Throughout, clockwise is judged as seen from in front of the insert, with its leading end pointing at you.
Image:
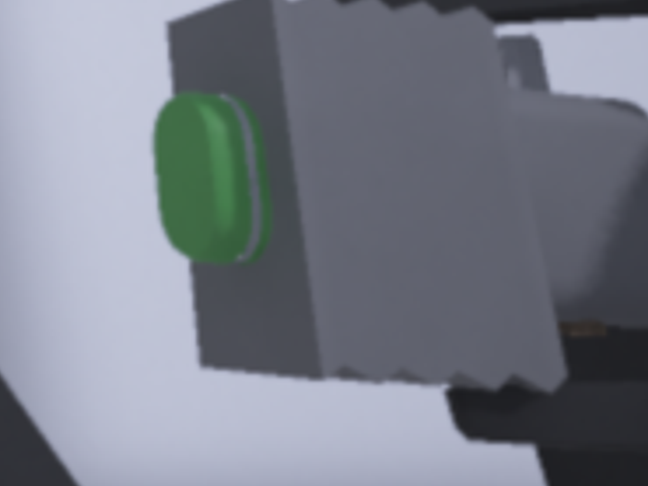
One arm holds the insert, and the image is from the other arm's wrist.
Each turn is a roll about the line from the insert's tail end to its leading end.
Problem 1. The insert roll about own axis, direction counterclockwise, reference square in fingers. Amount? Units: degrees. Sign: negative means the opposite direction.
-12
